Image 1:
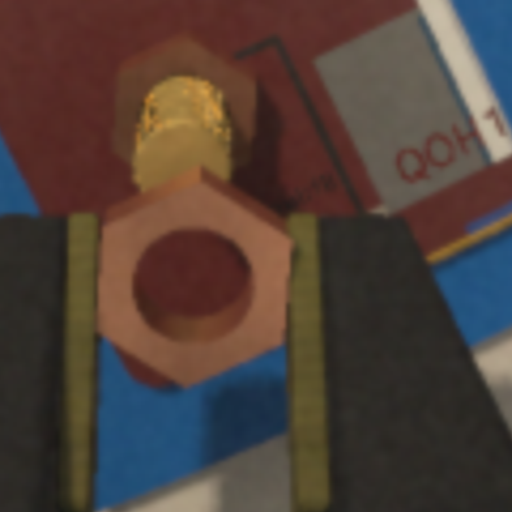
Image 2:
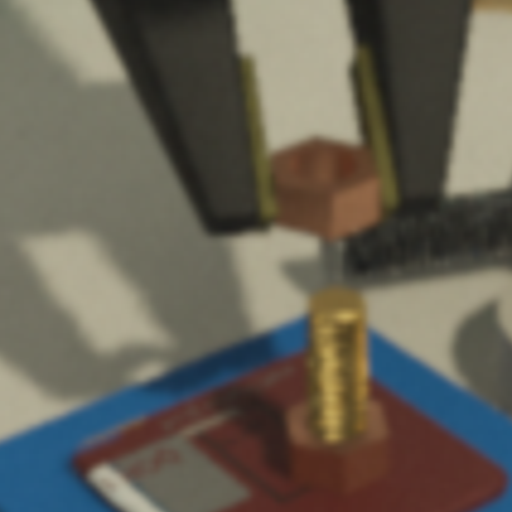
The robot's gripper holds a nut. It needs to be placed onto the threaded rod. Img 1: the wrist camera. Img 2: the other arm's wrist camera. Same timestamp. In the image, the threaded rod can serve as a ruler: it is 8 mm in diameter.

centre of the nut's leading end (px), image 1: (193, 263)
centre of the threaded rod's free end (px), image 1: (182, 168)
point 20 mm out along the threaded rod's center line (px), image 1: (180, 243)
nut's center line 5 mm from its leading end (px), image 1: (193, 280)
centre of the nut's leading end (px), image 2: (323, 210)
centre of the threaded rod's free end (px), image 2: (337, 302)
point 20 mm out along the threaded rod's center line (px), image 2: (337, 162)
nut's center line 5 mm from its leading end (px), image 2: (323, 177)
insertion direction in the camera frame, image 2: [-0.01, 0.86, 0.51]
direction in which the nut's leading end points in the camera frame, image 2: [-0.03, 0.82, 0.57]
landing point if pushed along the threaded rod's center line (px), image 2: (323, 286)
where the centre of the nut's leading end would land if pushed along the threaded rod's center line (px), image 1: (193, 220)
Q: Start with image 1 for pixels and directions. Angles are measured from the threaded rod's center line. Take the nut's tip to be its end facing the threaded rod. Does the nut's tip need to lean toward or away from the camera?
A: It needs to lean toward the camera.
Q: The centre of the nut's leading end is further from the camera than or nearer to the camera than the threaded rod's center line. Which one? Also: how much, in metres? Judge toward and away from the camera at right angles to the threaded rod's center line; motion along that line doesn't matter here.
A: further, 0.0043 m
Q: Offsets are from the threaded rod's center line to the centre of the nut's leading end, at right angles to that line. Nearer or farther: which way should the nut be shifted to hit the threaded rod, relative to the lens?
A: Nearer
